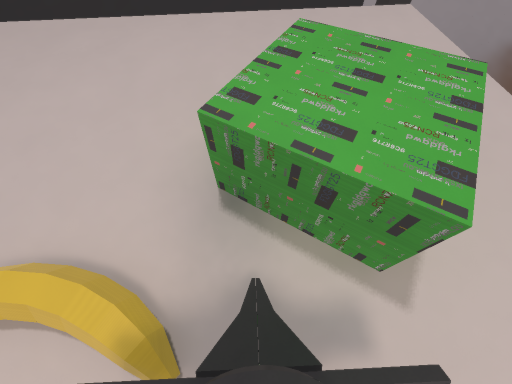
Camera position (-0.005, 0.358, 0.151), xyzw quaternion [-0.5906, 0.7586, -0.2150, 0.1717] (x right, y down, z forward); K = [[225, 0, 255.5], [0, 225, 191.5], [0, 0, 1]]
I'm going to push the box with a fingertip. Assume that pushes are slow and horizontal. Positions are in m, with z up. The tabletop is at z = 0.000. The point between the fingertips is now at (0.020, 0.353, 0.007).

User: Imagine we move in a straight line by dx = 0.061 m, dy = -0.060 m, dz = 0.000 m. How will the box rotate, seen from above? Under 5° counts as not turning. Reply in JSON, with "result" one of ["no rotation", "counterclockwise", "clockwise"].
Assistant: {"result": "no rotation"}

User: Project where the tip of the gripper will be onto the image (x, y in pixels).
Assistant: (311, 182)

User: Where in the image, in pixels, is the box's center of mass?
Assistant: (336, 132)

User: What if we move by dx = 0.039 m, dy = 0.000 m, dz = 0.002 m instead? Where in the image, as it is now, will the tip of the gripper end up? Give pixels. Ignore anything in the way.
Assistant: (242, 224)
